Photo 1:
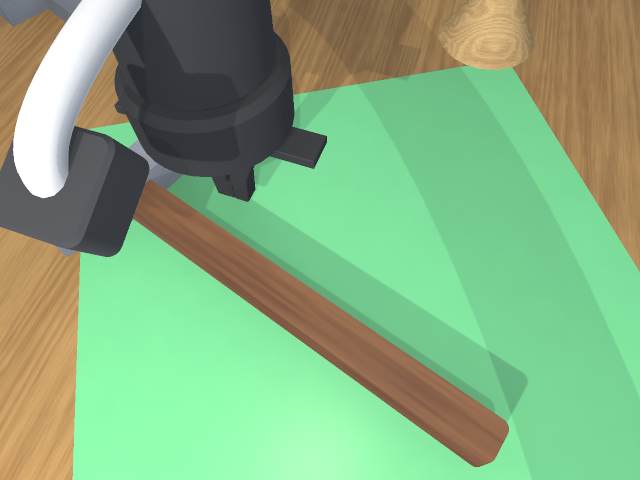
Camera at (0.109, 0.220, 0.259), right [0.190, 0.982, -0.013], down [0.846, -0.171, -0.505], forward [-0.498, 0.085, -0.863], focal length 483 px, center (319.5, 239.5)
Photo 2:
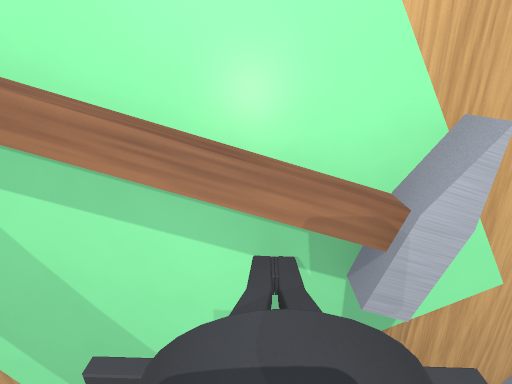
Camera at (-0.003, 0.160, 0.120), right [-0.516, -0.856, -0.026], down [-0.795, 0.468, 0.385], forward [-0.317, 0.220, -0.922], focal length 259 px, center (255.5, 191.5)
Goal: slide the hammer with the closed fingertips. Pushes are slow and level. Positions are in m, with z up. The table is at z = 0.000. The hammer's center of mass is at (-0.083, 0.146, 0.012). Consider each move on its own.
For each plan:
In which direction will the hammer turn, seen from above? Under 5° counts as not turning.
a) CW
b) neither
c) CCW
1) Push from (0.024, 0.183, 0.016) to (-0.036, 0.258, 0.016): c
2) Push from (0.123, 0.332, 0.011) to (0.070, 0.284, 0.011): b
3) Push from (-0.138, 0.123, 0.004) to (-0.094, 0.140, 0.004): b
